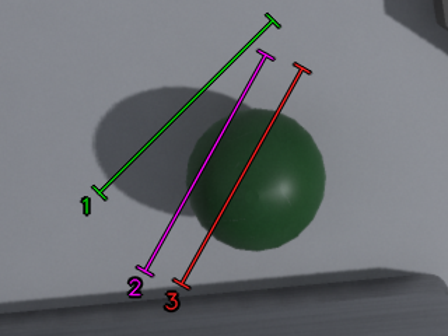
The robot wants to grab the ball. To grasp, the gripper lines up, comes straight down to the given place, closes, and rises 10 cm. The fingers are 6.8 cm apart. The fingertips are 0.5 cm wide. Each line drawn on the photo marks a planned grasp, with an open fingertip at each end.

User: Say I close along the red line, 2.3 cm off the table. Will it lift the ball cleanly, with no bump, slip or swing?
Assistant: Yes
